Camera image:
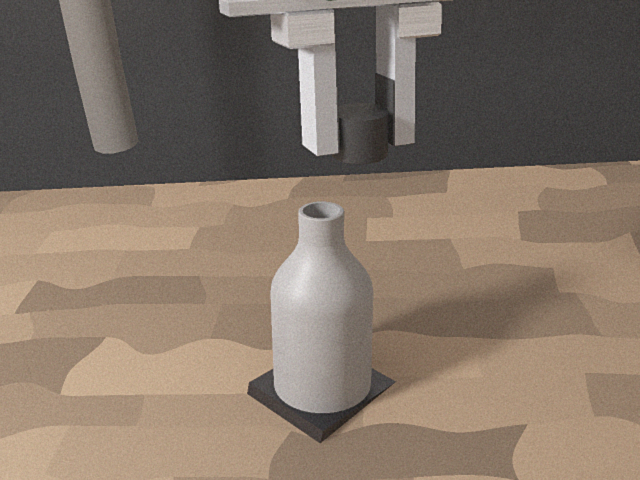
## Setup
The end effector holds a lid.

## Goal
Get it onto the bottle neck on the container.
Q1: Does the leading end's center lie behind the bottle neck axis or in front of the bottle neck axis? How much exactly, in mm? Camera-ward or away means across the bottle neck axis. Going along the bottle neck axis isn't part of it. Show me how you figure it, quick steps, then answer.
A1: Leading end at (359, 154), bottle neck at (321, 210)
Gap along the axis ≈ 25.4 mm
Pushed straight on, it lands at (358, 205)
Its miss has a component of 4.7 px away from the viewer
Scale that way ≈ 0.9 px/mm
Offset = 4.7 / 0.9 = 5.2 mm
Final answer: 5.2 mm behind
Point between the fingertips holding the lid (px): (358, 144)
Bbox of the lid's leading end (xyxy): [331, 144, 387, 164]
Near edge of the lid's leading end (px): (360, 164)
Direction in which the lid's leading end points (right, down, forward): [0.01, 0.90, 0.44]
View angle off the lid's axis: 69°
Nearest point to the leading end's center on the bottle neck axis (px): (321, 158)
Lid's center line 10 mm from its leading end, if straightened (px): (359, 133)
